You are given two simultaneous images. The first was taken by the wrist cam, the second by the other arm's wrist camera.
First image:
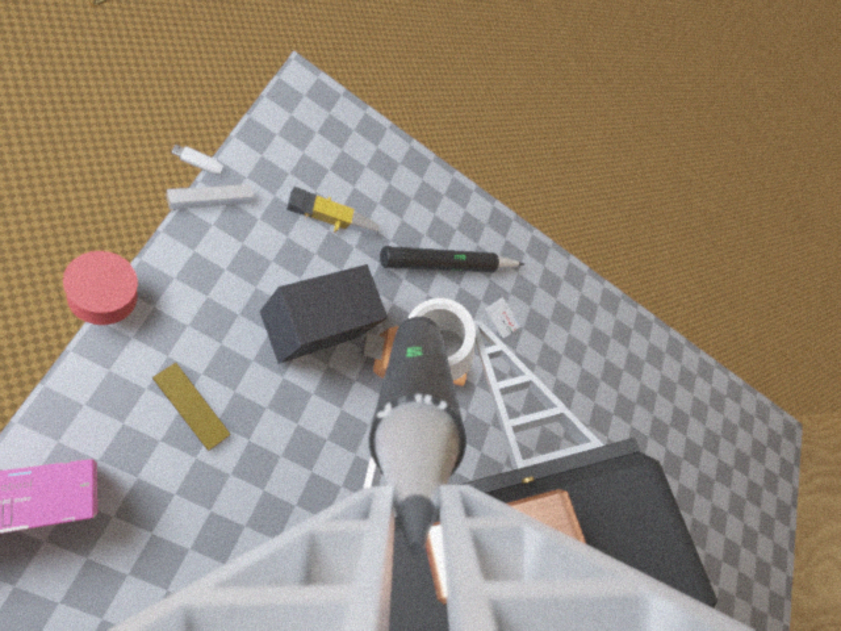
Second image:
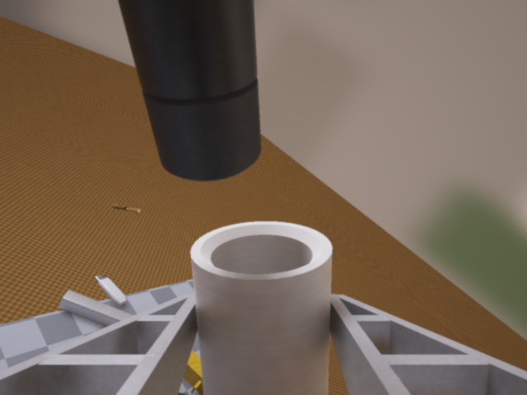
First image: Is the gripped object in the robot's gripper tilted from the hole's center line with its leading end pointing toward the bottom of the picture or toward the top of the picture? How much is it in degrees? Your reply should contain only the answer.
22 degrees up
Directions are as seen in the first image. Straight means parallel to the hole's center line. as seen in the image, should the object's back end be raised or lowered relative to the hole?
it should be raised.
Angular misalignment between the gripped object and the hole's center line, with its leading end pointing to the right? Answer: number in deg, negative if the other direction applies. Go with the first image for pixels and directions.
-5
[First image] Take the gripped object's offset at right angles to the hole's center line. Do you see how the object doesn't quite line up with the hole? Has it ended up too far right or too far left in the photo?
It's ended up too far left.
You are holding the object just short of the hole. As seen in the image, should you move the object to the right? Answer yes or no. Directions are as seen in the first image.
Yes
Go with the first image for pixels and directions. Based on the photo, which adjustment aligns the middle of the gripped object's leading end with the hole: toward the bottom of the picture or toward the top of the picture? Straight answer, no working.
up
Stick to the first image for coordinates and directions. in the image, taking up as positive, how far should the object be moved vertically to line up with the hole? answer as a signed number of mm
+7 mm
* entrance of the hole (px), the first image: [439, 332]
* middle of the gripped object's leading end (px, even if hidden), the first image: [418, 339]
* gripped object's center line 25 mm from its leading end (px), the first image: [418, 351]
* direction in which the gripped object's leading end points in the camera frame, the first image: [0.00, -0.13, 0.99]
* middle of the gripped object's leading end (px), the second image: [212, 155]
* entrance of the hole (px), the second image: [261, 245]
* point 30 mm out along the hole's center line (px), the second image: [257, 101]
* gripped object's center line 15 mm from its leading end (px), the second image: [199, 75]
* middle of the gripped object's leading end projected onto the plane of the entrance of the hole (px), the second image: [218, 256]
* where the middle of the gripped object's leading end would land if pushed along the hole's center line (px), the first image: [423, 349]
